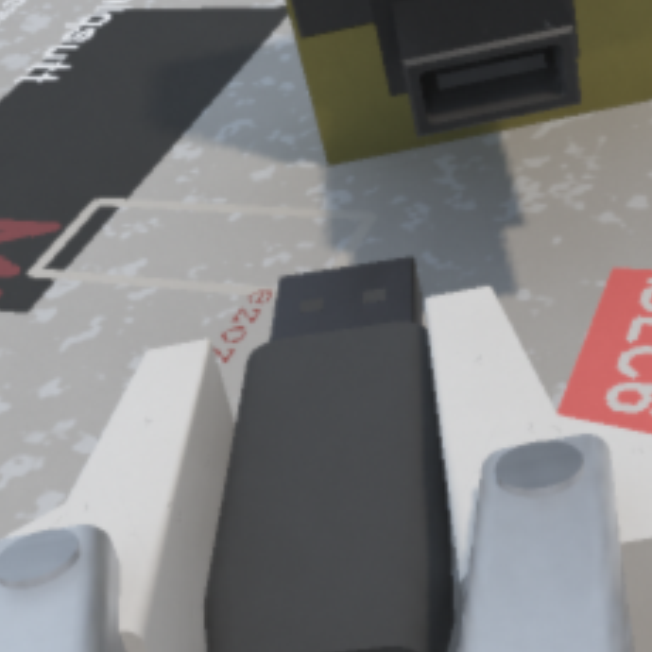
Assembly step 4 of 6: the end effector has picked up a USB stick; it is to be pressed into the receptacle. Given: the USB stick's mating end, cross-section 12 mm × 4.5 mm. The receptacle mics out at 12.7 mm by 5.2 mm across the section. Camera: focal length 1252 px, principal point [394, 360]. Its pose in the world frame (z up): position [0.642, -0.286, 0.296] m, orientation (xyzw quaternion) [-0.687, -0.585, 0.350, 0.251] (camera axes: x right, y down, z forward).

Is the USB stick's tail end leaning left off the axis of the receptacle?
yes

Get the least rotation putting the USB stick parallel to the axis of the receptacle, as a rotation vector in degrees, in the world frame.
[0, 4, 4]

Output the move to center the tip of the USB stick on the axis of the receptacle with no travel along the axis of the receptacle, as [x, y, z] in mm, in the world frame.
[0.0, 15.6, 10.2]

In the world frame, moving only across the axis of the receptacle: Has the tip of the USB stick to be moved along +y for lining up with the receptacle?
yes

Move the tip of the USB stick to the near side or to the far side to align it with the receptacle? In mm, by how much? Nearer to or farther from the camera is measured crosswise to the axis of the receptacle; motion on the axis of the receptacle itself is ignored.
near side, 11 mm

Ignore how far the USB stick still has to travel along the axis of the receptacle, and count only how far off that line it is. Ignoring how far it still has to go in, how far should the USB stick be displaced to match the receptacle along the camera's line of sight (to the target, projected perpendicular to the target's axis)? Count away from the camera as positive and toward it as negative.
-11 mm

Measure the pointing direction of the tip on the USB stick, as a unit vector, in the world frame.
[-1.00, 0.06, -0.08]

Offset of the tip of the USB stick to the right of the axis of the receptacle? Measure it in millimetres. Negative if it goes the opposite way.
-15

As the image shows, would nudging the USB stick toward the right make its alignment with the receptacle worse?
No

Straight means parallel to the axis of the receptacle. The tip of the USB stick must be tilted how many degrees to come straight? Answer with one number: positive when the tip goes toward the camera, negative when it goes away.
+4°

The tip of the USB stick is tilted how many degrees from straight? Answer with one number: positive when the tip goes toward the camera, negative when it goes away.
-4°

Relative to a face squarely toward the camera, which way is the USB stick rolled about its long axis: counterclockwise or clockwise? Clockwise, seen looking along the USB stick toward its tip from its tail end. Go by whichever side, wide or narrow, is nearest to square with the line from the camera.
counterclockwise

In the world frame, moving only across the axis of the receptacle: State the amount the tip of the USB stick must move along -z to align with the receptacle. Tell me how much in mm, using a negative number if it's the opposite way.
-10
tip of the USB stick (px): [351, 286]
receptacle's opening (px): [493, 84]
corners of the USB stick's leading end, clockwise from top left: [278, 275], [414, 254], [423, 297], [290, 317]
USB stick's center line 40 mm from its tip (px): [327, 633]
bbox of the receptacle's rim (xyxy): [418, 42, 567, 125]
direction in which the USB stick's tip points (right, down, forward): [0.01, -0.58, 0.81]
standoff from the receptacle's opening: 12 mm
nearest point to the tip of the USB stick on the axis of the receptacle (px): [512, 149]
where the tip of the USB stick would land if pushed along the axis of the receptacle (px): [345, 215]
